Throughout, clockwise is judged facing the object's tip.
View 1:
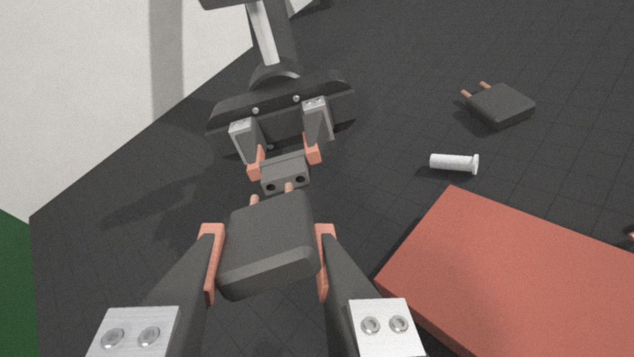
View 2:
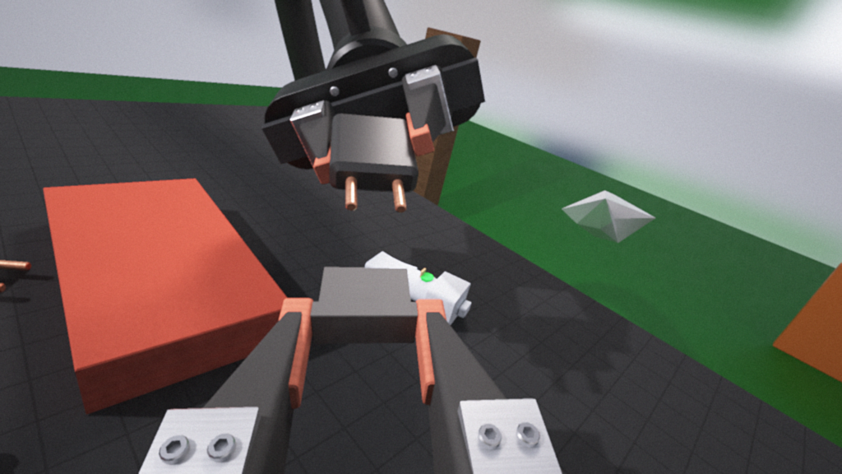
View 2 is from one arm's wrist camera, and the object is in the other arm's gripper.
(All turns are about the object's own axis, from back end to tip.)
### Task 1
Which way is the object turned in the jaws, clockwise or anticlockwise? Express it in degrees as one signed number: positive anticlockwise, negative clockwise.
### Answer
-24
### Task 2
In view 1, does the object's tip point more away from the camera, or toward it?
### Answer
away
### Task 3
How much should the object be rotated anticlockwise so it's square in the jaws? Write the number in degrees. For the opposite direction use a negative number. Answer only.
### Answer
24
